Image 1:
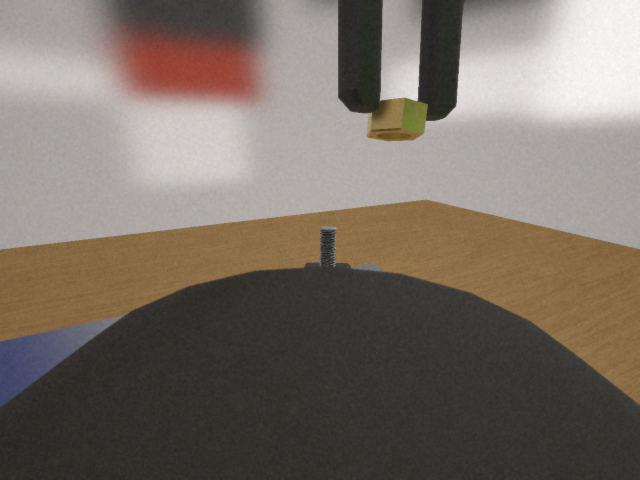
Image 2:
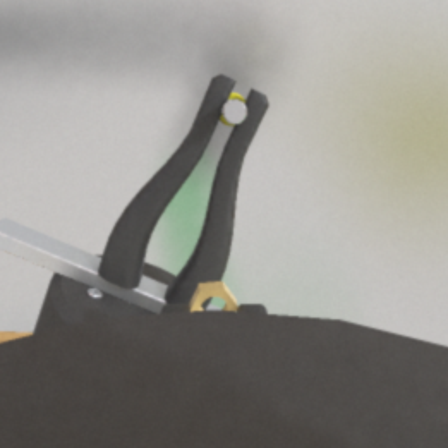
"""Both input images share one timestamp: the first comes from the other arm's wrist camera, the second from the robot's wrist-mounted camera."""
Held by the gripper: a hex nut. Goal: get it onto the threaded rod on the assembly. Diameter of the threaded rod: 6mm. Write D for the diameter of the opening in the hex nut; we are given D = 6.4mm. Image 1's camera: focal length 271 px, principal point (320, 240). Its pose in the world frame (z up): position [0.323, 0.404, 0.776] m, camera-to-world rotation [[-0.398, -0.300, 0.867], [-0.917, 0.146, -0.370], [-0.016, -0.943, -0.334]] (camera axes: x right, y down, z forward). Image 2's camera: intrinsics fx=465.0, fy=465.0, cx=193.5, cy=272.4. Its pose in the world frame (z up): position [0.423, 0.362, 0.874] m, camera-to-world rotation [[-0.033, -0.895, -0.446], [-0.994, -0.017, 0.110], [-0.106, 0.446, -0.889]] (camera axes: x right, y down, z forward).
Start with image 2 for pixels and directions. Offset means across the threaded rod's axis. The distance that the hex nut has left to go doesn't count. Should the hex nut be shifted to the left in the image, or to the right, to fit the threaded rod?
It should be shifted to the right.
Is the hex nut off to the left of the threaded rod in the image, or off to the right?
It's off to the left.
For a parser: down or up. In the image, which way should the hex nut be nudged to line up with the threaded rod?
up
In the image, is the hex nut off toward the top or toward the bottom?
Bottom
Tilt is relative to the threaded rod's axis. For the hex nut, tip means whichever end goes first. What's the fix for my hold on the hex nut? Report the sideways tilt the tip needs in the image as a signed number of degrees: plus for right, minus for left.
4°
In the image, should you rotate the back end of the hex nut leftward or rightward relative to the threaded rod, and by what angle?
Leftward, 4°
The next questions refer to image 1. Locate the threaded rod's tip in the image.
(328, 227)
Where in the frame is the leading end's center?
(393, 136)
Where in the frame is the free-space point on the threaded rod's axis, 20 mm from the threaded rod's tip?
(329, 169)
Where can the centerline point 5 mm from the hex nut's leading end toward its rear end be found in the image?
(396, 108)
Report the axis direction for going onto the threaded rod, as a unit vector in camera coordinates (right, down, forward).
[-0.01, 0.98, 0.22]
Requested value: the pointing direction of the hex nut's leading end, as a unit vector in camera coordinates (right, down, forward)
[-0.06, 0.98, 0.18]
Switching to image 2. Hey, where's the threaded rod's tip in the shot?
(235, 112)
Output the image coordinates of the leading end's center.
(212, 300)
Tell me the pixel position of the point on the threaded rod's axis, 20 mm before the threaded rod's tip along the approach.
(239, 115)
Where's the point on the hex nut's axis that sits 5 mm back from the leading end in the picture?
(214, 309)
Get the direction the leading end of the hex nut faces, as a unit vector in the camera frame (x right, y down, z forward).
[-0.03, -0.34, 0.94]
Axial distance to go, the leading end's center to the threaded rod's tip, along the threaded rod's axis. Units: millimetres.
24.9 mm
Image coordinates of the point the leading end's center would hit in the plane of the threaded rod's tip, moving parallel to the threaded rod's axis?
(212, 264)
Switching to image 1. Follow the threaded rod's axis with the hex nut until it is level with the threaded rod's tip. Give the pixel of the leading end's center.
(385, 262)
